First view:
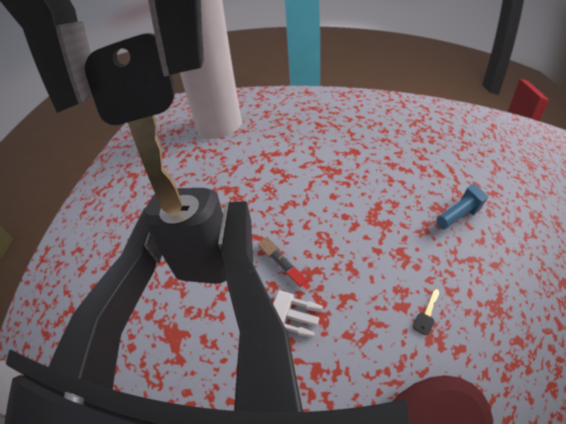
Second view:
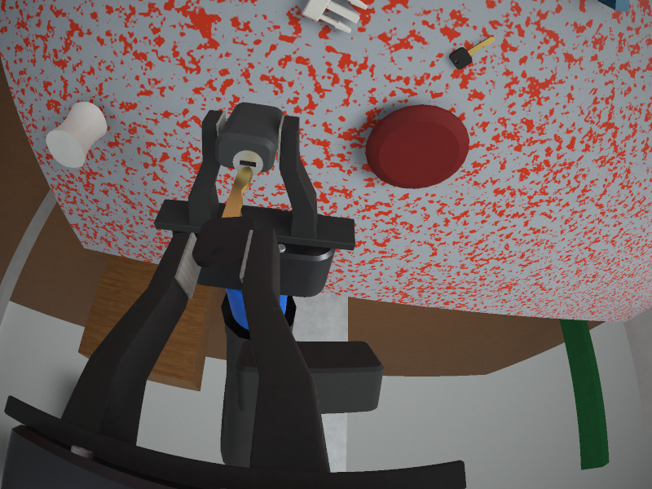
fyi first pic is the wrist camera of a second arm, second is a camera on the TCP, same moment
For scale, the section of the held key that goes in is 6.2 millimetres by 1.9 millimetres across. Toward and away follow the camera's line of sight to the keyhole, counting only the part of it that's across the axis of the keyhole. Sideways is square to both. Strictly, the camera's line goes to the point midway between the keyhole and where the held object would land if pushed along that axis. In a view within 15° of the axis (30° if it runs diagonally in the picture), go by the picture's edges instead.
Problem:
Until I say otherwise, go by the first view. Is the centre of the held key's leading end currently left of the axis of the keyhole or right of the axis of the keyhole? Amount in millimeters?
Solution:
Left, 1.4 mm
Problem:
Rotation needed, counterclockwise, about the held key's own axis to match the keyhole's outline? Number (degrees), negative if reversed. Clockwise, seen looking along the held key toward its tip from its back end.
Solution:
-16
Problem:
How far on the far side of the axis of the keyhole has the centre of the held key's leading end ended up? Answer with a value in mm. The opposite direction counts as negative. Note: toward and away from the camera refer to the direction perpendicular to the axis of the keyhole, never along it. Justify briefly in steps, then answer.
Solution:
The first view: tip at (175, 213), keyhole at (178, 208)
The second view: tip at (247, 168), keyhole at (247, 163)
Let g be the gap along the axis, d the offset away from the first view's camera, and s the offset to the right in the first view
s ≈ -1.4 mm
In the first view it looks -1.0 mm out along the axis: 0.8 g + 0.6 d + 0.01 s = -1.0
In the second view it looks 2.0 mm out along the axis: 0.58 g - 0.55 d - 0.6 s = 2.0
Solving: g = 0.2 mm, d = -1.9 mm
So: -1.9
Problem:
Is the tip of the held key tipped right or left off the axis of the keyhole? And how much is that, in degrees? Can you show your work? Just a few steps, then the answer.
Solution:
Tip at (175, 213)
30 mm back along its center line: (140, 116)
If it were straight, that would be at (139, 116)
The difference has a component of 0.6 px right
At about 4.34 px/mm, that's 0.6 / 4.34 = 0.1 mm
Its back end leans asin(0.1 / 30) = 0° that way
So: 0°
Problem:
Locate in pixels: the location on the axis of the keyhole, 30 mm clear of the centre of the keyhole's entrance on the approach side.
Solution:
(144, 113)
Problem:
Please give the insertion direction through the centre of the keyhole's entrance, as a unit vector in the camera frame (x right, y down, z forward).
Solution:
[0.07, 0.73, 0.68]
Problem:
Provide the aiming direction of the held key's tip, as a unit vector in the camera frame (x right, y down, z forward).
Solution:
[0.07, 0.73, 0.68]
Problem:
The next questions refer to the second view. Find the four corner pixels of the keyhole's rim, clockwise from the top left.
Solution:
(239, 159), (256, 162), (255, 167), (239, 164)
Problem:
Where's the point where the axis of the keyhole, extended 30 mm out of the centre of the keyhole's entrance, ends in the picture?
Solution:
(230, 215)
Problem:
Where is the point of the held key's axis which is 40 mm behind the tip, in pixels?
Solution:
(223, 243)
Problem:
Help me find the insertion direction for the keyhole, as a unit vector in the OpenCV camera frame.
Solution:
[0.02, -0.75, 0.66]
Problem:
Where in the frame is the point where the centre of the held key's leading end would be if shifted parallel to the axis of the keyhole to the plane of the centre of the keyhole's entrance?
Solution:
(247, 168)
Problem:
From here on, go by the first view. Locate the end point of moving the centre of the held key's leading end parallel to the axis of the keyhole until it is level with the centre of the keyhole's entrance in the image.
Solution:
(176, 213)
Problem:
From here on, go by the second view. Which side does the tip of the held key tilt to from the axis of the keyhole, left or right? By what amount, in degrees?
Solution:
0°
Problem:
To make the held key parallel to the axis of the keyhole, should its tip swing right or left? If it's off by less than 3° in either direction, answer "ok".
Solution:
ok
